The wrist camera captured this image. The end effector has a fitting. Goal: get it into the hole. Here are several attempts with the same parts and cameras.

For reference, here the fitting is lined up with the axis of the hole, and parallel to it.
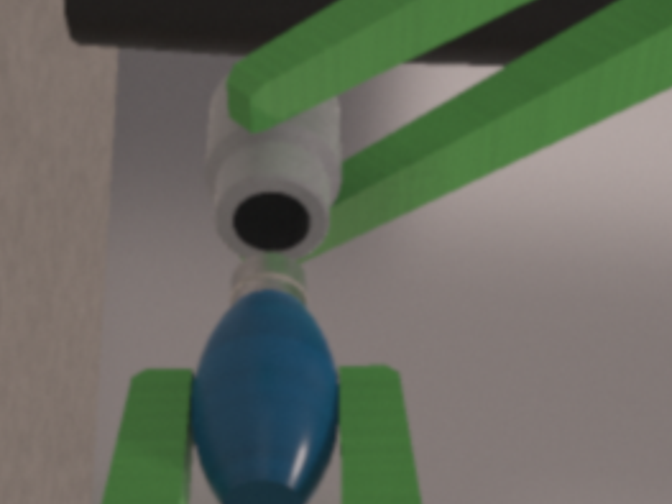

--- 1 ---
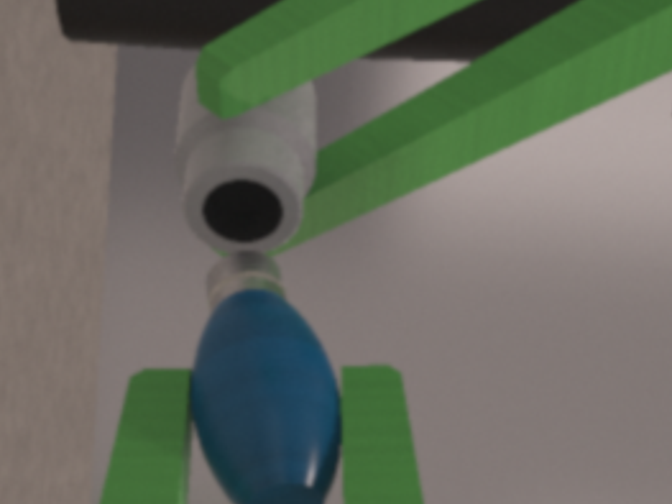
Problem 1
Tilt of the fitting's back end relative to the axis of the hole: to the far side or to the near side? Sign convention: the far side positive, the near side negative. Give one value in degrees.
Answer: 1

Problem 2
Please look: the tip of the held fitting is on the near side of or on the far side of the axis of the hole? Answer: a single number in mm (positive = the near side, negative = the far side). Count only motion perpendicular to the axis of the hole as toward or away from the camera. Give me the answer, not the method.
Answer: -4
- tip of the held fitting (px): (243, 278)
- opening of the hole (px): (242, 211)
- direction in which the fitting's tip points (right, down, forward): [-0.15, -0.76, 0.63]

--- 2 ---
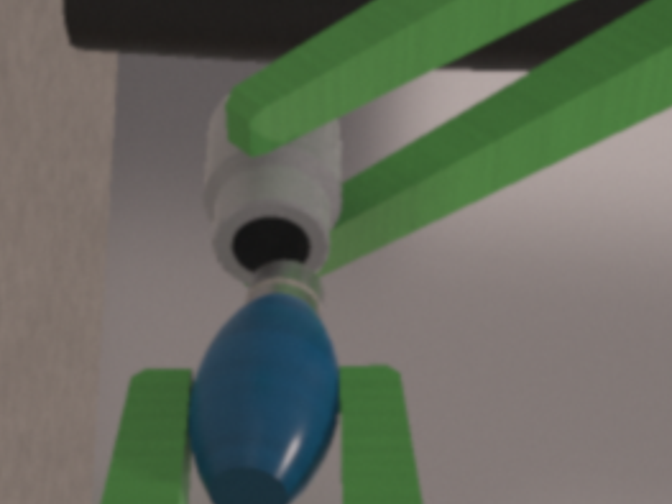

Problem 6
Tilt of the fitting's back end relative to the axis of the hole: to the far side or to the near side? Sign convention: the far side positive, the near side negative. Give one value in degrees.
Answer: -5

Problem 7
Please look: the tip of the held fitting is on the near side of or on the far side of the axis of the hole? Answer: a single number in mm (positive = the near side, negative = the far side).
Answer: -1
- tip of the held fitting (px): (287, 289)
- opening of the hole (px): (271, 247)
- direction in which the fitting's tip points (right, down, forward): [0.11, -0.68, 0.72]

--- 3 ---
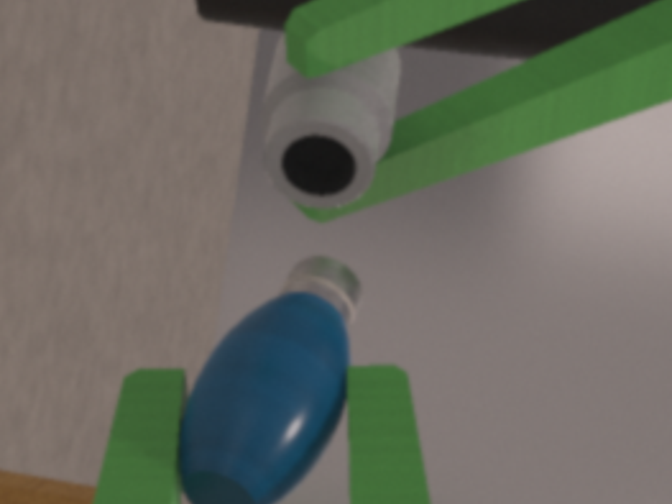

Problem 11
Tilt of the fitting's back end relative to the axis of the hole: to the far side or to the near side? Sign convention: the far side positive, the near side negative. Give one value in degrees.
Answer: 2

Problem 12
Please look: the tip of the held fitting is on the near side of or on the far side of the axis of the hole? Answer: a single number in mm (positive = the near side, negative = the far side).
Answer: -1
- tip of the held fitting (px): (327, 285)
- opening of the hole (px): (318, 166)
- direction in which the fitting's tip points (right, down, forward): [0.34, -0.71, 0.62]

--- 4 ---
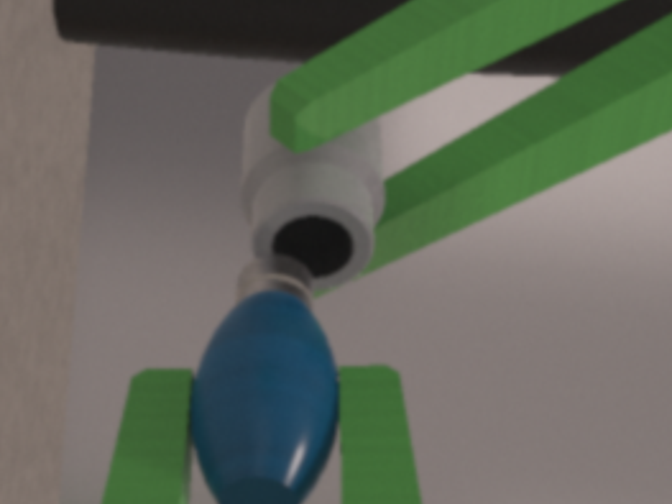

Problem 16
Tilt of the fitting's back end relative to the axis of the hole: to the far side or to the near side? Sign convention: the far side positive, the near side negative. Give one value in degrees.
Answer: -1

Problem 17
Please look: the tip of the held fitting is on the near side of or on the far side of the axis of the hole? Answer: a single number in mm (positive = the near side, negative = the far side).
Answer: -4
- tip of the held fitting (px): (275, 282)
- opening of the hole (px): (312, 247)
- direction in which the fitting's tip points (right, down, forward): [0.04, -0.73, 0.68]

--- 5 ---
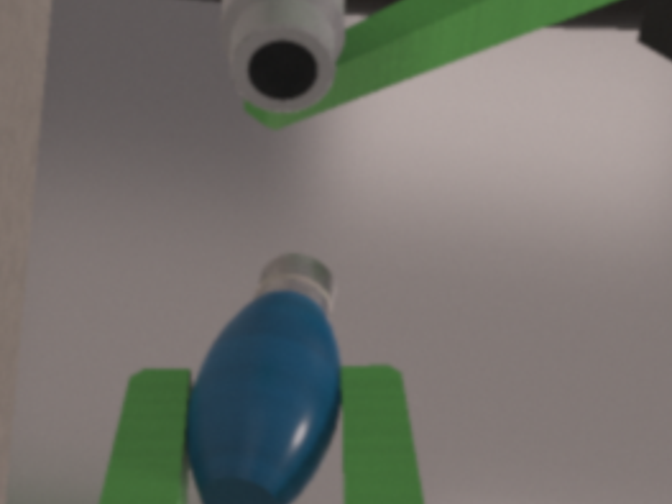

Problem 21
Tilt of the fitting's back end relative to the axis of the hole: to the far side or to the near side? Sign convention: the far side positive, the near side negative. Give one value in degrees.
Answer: -1

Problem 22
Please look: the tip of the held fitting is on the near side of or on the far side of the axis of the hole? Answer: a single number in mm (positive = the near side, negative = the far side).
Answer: -2
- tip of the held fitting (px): (298, 281)
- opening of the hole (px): (282, 70)
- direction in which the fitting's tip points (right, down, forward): [0.18, -0.73, 0.66]

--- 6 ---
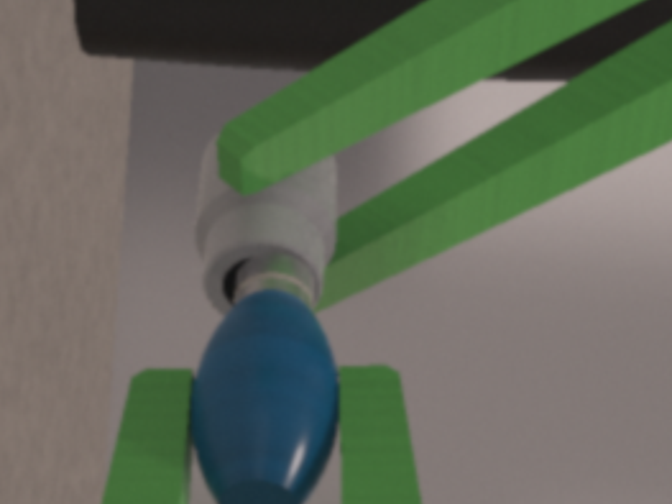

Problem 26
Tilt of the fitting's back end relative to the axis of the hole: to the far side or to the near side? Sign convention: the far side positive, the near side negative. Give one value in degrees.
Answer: 0

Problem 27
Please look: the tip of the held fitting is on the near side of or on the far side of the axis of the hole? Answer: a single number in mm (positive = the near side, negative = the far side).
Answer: 1
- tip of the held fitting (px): (275, 280)
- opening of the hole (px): (262, 287)
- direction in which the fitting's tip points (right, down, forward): [0.04, -0.74, 0.67]

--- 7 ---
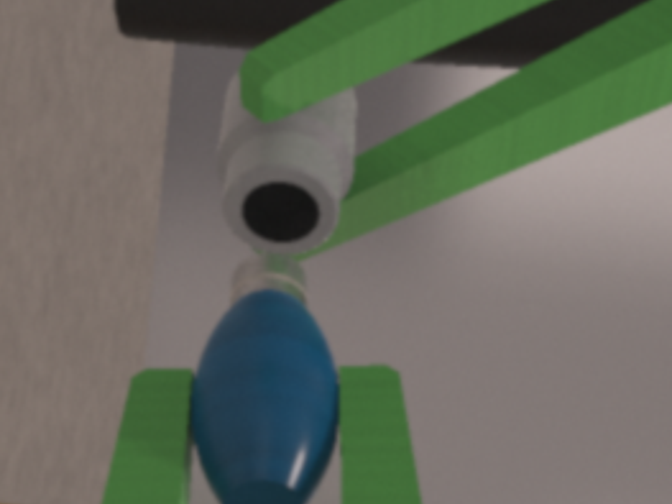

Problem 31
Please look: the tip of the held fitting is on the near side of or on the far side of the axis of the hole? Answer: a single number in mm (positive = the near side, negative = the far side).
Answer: -1
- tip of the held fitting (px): (269, 280)
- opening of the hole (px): (280, 212)
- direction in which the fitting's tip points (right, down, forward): [0.01, -0.74, 0.67]
